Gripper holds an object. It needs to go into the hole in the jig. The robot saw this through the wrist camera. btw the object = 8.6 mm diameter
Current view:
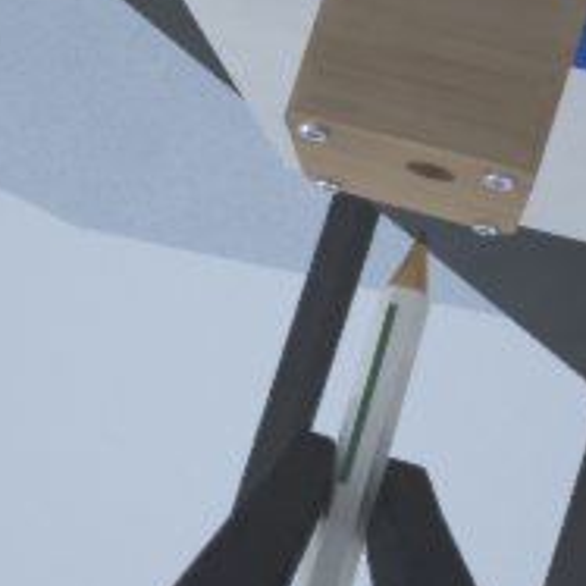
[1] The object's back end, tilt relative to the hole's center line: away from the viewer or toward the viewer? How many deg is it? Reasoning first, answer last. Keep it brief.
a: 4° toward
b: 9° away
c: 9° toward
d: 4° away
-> If it were straight, the object would be seen about 77° from end-on
It's seen about 68° from end-on
Its back end leans 77 - 68 = 9° toward the viewer, so its leading end points away from the viewer
Final answer: c
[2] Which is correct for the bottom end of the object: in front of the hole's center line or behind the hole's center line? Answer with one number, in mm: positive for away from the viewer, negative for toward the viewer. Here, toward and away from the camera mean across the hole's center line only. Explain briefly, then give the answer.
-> Leading end at (424, 230), hole at (430, 171)
Gap along the axis ≈ 11.2 mm
Pushed straight in, it lands at (444, 168)
Its miss has a component of 6.7 px toward the viewer
Scale that way ≈ 1.68 px/mm
Offset = 6.7 / 1.68 = 4.0 mm
Final answer: -4.0
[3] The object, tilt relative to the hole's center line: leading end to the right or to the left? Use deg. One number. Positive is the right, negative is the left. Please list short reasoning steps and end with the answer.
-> Leading end at (424, 230)
50 mm back along its center line: (343, 515)
If it were straight, that would be at (334, 514)
The difference has a component of 8.8 px to the right
At about 6.21 px/mm, that's 8.8 / 6.21 = 1.4 mm
Its back end leans asin(1.4 / 50) = 2° that way, so its leading end points to the left
Final answer: -2
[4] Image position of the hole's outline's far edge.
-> (428, 178)
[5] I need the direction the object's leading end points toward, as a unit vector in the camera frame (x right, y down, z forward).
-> [0.29, -0.93, 0.21]
